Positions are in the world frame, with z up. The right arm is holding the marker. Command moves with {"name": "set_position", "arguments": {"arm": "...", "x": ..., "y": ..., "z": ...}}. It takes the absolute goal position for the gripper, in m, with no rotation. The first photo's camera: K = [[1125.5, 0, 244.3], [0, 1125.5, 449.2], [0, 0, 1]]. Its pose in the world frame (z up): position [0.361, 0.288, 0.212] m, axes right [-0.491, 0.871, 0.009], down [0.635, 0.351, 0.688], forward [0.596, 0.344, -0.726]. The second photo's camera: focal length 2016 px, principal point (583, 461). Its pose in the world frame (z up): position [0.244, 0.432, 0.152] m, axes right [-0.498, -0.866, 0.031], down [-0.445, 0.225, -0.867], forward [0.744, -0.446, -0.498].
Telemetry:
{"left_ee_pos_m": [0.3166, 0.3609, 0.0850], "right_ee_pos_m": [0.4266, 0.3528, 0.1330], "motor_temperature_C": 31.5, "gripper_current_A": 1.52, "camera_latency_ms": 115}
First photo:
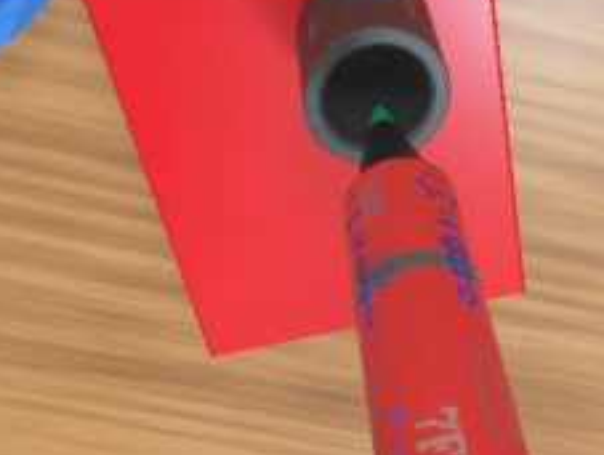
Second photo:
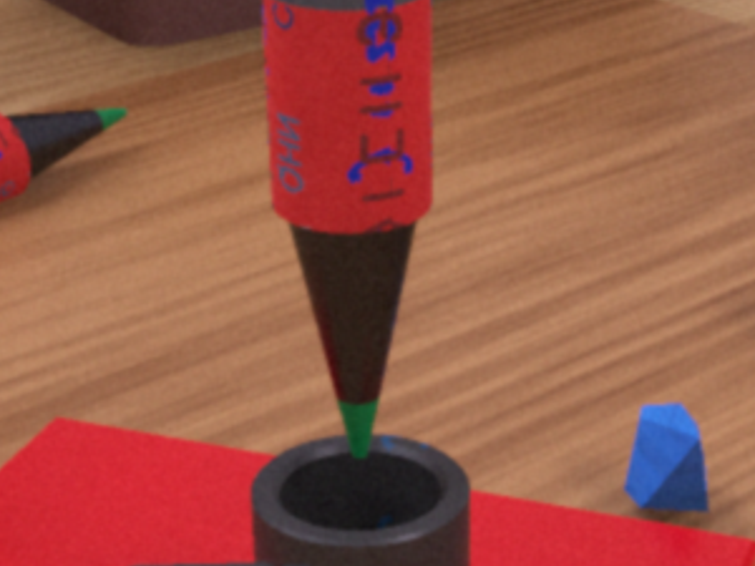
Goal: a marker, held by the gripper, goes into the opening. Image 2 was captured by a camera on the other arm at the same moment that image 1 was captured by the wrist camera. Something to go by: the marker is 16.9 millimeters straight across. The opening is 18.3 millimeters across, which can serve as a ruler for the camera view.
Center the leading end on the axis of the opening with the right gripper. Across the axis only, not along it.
{"name": "set_position", "arguments": {"arm": "right", "x": 0.4266, "y": 0.3528, "z": 0.1330}}
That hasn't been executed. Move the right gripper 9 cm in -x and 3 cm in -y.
{"name": "set_position", "arguments": {"arm": "right", "x": 0.3366, "y": 0.3228, "z": 0.1330}}
